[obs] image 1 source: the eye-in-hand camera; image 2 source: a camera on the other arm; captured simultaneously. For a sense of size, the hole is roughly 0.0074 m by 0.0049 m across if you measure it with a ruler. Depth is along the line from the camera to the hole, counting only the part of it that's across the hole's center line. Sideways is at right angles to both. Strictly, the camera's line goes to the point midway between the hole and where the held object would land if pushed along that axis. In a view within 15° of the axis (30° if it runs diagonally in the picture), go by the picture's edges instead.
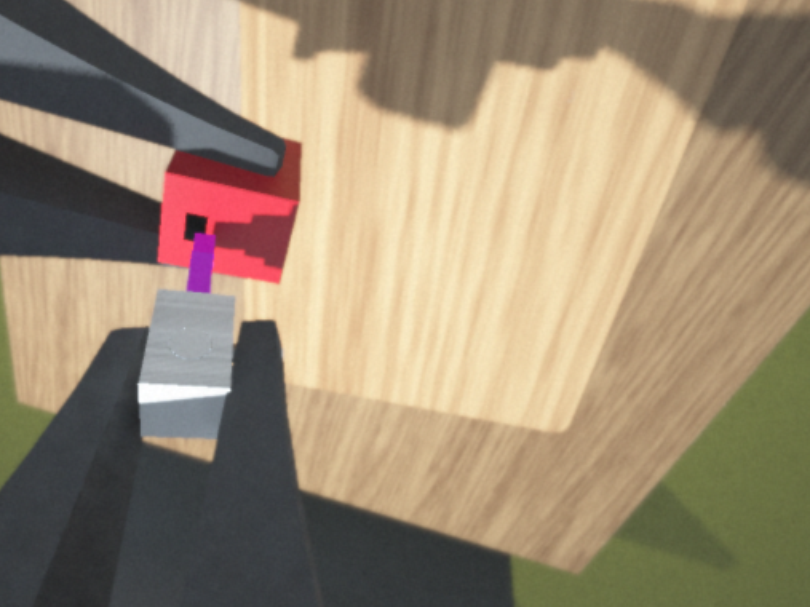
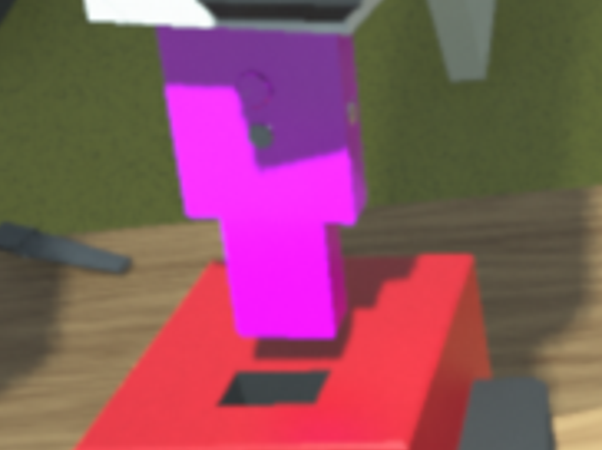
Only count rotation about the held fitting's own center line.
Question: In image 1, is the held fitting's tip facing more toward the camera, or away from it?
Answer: Away

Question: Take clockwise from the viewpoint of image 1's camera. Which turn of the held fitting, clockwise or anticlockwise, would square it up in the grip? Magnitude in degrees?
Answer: 17° anticlockwise

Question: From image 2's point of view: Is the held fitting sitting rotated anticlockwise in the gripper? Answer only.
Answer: No

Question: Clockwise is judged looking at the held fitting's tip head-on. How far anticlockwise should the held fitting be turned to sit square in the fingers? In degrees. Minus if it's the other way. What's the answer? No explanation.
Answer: -17
